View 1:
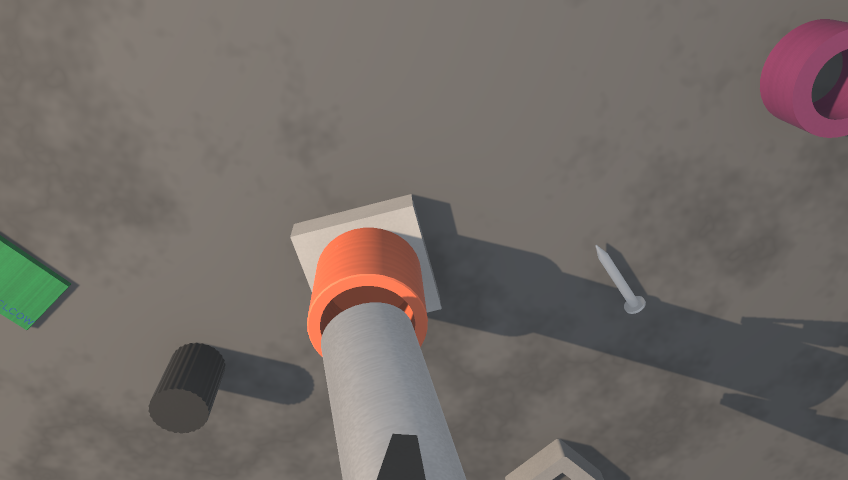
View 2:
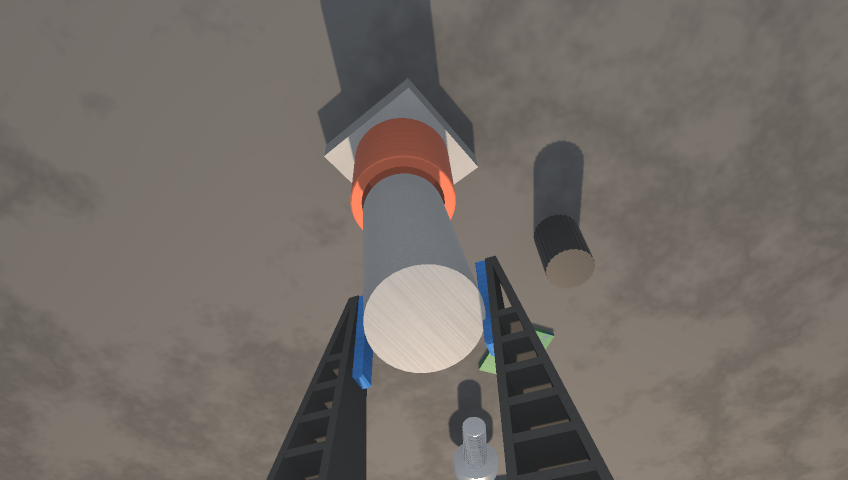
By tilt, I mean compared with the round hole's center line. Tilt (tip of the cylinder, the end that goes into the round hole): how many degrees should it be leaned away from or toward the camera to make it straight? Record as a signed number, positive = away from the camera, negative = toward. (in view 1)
8°

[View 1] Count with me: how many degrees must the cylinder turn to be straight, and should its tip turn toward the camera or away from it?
8 degrees, away from the camera.

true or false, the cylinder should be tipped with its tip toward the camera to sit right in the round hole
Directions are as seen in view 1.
false

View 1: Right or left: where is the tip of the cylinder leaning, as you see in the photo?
left

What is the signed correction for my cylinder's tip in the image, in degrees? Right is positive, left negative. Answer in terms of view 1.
11°

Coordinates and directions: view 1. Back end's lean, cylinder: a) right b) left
a
